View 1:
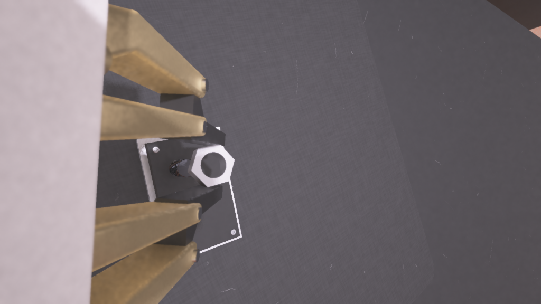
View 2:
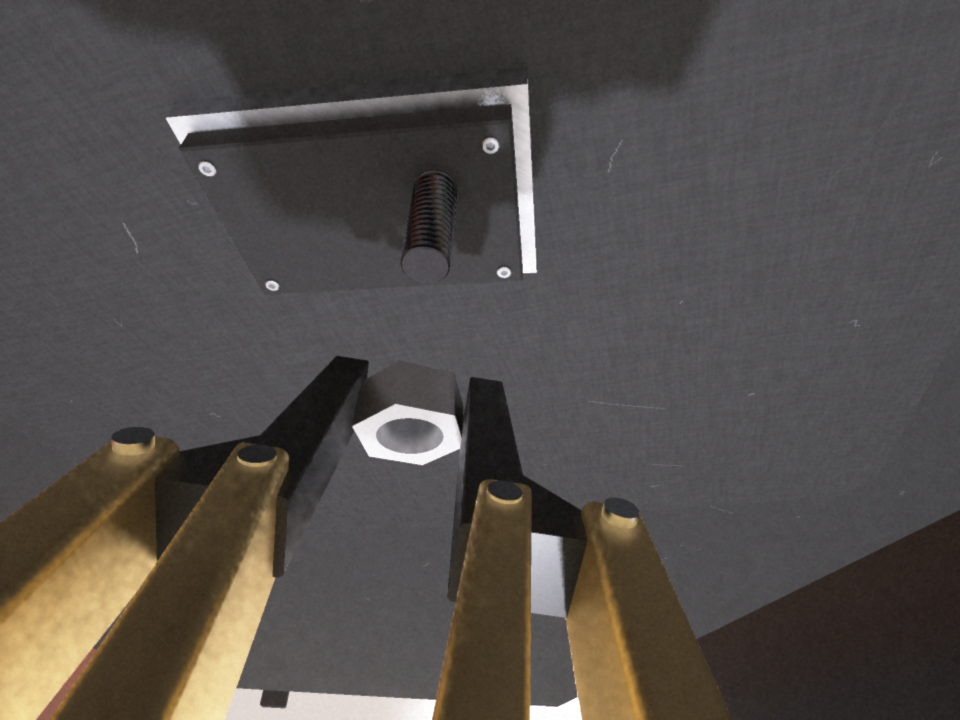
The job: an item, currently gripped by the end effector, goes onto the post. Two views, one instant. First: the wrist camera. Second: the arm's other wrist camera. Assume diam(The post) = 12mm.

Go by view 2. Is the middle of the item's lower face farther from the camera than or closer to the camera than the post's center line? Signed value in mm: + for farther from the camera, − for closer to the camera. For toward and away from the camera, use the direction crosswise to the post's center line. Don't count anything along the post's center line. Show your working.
View 2: leading end at [412, 393], post at [425, 266]
View 1: leading end at [208, 166], post at [187, 168]
Let g be the gap along the axis, d the offset away from view 2's camera, and s the offset to the right in view 2
s ≈ 0.9 mm
In view 2 it looks 25.6 mm out along the axis: 0.69 g + 0.72 d = 25.6
In view 1 it looks 10.7 mm out along the axis: 0.22 g + 0.97 d + 0.07 s = 10.7
Solving: g = 33.6 mm, d = 3.3 mm
Answer: 3.3
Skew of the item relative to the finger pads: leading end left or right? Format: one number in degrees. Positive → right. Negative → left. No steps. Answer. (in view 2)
-7
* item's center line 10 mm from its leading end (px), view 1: [213, 165]
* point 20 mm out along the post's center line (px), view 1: [195, 167]
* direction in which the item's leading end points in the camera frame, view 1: [-0.46, 0.12, 0.88]
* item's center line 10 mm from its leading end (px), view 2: [410, 436]
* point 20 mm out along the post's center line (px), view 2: [416, 331]
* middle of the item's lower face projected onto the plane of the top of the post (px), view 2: [427, 277]
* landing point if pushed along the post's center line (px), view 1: [192, 167]
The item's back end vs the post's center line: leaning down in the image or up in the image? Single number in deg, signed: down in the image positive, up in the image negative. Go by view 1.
-4
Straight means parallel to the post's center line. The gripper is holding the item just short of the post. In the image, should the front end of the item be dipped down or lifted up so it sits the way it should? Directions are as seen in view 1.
up
